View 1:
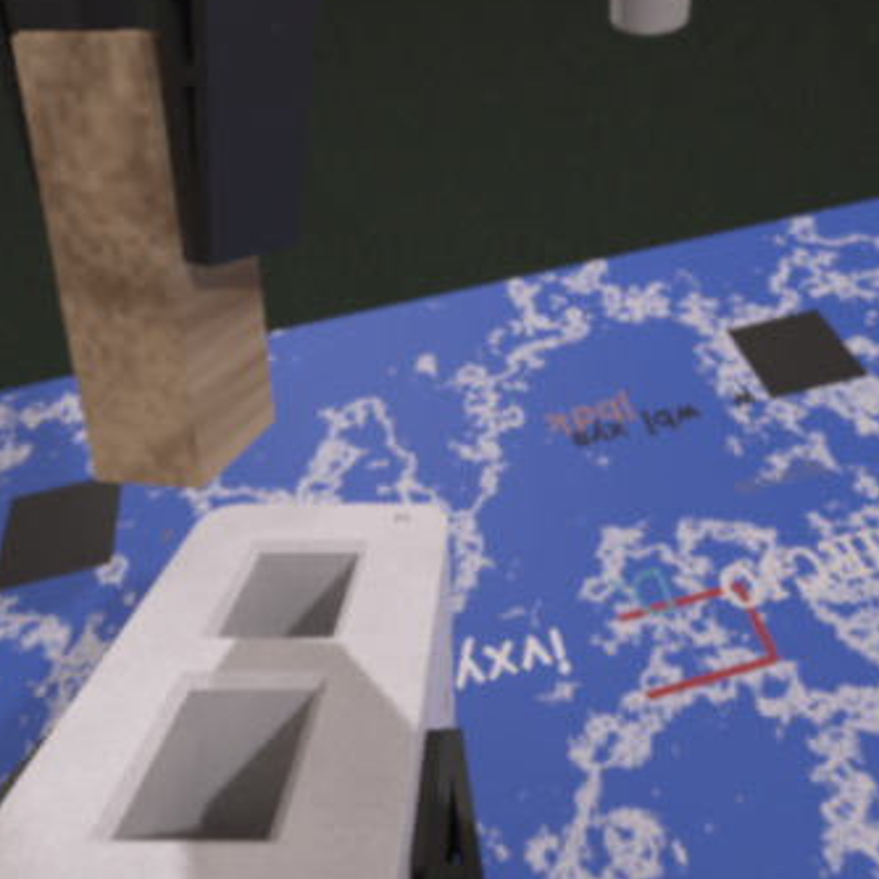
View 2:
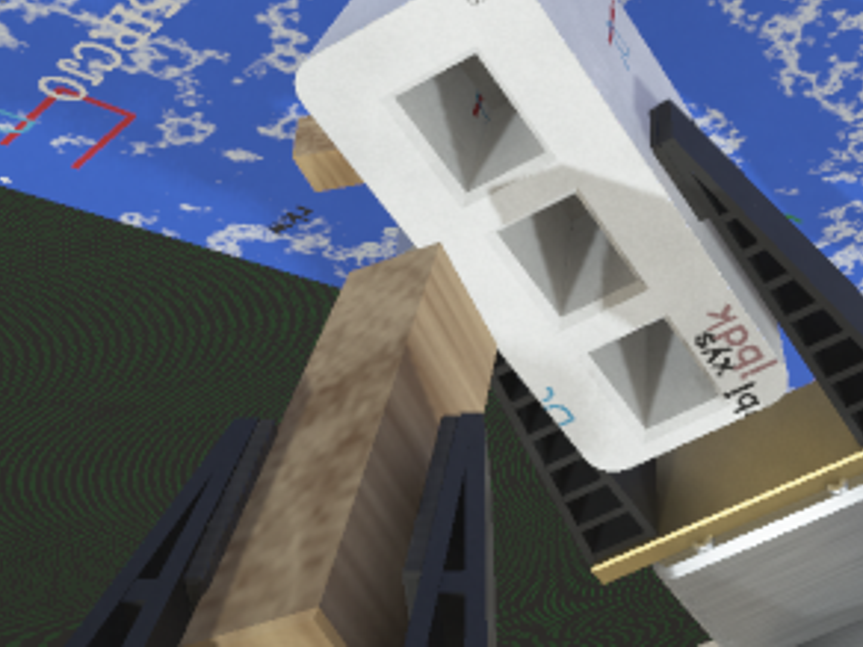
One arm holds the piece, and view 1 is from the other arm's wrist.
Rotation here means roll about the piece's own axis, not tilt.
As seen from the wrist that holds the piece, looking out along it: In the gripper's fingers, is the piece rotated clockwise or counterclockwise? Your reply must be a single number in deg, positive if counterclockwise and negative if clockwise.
20
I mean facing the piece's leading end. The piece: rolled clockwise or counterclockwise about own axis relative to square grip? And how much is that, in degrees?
20° clockwise
